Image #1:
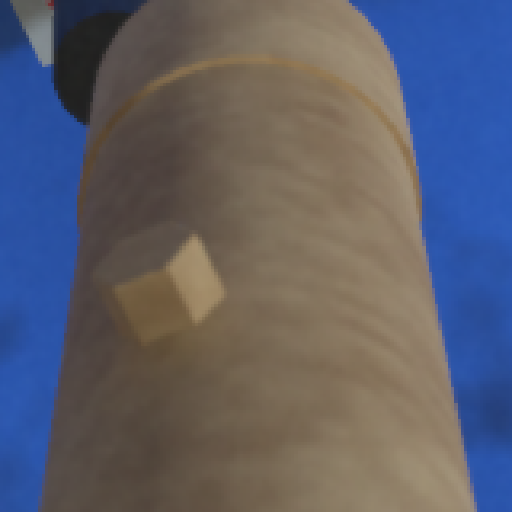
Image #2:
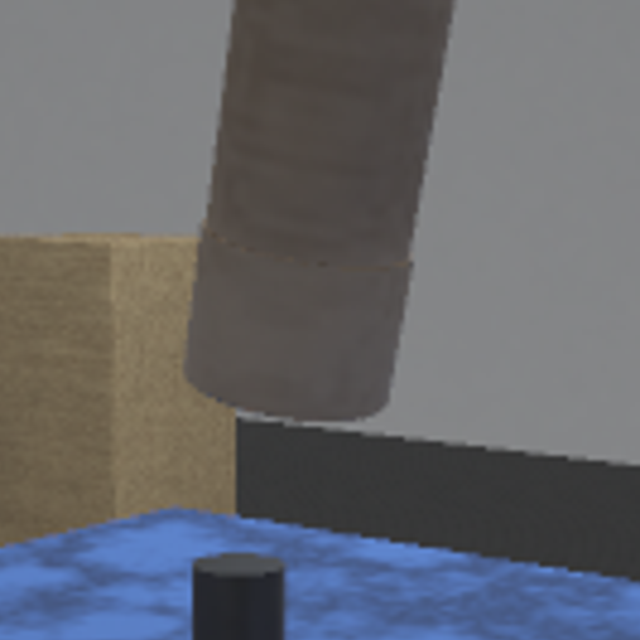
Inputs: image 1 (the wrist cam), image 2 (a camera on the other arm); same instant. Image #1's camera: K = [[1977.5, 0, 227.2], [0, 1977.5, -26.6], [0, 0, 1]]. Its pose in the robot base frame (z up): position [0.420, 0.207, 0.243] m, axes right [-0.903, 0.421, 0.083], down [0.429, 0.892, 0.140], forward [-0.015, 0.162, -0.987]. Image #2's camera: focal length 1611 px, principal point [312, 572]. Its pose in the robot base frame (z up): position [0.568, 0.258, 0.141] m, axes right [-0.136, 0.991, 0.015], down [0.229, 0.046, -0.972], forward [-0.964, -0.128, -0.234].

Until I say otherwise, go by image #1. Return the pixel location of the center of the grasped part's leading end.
[247, 111]
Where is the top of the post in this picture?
[114, 72]
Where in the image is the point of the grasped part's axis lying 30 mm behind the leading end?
[253, 369]
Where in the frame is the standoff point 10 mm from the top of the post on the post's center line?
[118, 101]
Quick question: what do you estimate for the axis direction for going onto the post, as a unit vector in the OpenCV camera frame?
[-0.08, -0.14, 0.99]
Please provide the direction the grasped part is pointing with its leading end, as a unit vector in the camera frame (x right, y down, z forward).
[0.00, -0.35, 0.94]
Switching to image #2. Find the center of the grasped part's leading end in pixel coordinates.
[285, 386]
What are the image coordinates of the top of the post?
[238, 563]
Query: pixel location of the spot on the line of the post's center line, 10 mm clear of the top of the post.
[239, 454]
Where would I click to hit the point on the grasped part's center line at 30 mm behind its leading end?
[336, 51]
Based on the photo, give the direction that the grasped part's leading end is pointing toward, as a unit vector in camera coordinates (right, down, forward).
[-0.15, 0.90, 0.41]
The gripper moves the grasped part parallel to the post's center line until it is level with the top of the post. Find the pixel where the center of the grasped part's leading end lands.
[284, 547]
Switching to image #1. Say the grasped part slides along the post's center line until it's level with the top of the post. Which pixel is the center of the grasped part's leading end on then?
[227, 65]
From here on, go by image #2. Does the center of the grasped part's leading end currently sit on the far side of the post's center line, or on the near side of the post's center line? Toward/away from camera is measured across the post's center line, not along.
Far side
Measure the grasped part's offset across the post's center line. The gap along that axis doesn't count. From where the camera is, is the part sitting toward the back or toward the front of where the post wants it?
back
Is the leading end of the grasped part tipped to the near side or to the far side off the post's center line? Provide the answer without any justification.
Far side
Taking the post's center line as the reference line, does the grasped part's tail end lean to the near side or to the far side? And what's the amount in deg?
Near side, 11.0 degrees
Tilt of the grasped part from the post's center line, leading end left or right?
Left
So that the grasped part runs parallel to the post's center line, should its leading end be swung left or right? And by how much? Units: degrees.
Right, 7.5 degrees
